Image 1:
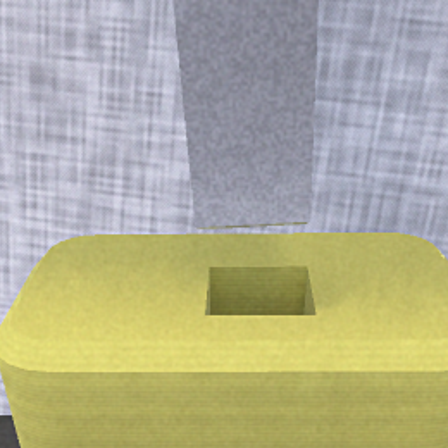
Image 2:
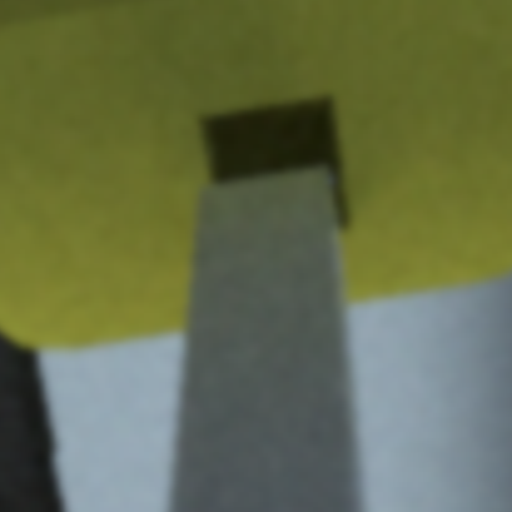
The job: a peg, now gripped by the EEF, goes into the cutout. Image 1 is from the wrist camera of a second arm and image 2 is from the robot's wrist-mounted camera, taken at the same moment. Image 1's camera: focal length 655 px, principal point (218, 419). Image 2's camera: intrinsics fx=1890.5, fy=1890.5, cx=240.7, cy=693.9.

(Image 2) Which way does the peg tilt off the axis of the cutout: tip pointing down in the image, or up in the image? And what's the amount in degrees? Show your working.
Tip at (273, 236)
30 mm back along its center line: (274, 428)
If it were straight, that would be at (288, 361)
The difference has a component of 67.7 px down in the image
At about 17.91 px/mm, that's 67.7 / 17.91 = 3.8 mm
Its tail end leans asin(3.8 / 30) = 7° that way, so its tip points up in the image
So: Up, 7°
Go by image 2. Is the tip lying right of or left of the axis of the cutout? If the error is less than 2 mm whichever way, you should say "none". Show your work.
Tip at (273, 236), cutout at (276, 174)
Gap along the axis ≈ 8.9 mm
Pushed straight in, it lands at (270, 209)
Its miss has a component of 5.9 px left
Scale that way ≈ 13.94 px/mm
Offset = 5.9 / 13.94 = 0.4 mm
So: none
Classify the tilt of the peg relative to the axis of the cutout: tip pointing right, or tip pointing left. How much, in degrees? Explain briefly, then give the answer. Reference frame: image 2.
Tip at (273, 236)
30 mm back along its center line: (274, 428)
If it were straight, that would be at (288, 361)
The difference has a component of 12.8 px left
At about 18.51 px/mm, that's 12.8 / 18.51 = 0.7 mm
Its tail end leans asin(0.7 / 30) = 1° that way, so its tip points right
So: Right, 1°
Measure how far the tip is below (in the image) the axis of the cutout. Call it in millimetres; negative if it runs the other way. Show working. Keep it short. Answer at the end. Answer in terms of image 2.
Tip at (273, 236), cutout at (276, 174)
Gap along the axis ≈ 8.9 mm
Pushed straight in, it lands at (270, 209)
Its miss has a component of 35.0 px down in the image
Scale that way ≈ 14.15 px/mm
Offset = 35.0 / 14.15 = 2.5 mm
So: 2.5
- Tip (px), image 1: (251, 202)
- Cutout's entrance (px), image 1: (259, 289)
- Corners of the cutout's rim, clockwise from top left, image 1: (209, 267), (307, 266), (316, 314), (204, 315)
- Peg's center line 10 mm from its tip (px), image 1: (247, 67)
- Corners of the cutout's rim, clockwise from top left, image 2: (199, 117), (333, 94), (351, 229), (221, 251)
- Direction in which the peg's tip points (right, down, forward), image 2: [0.01, -0.55, 0.84]
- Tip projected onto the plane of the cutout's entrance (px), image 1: (250, 301)
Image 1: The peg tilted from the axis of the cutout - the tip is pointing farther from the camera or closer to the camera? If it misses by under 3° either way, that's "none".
Farther
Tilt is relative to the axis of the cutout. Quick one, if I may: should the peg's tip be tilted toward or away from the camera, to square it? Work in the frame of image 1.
Toward
